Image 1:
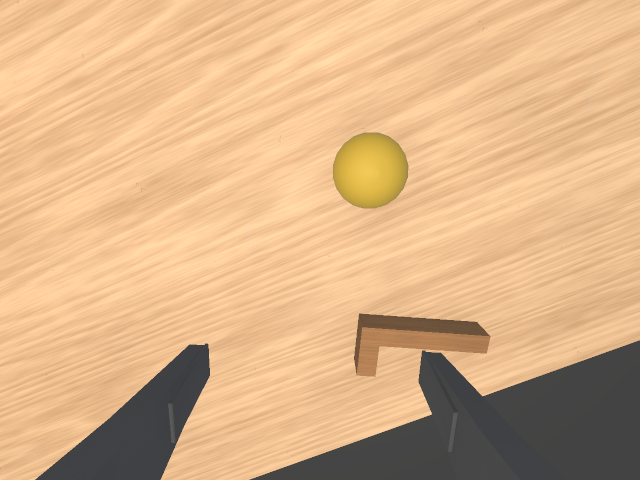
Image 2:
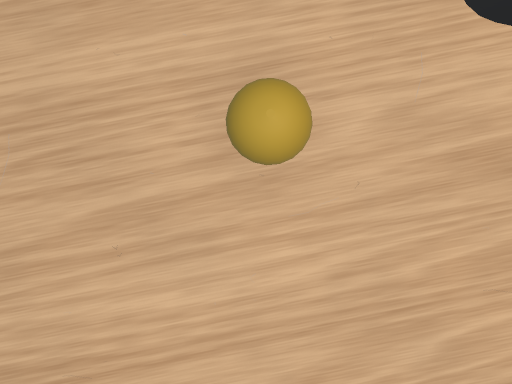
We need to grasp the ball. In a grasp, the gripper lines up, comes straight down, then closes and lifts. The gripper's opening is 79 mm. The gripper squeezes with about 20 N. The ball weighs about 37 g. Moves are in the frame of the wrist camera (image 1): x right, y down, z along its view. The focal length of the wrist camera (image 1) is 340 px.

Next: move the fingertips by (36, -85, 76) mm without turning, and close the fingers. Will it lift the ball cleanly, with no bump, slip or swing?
No
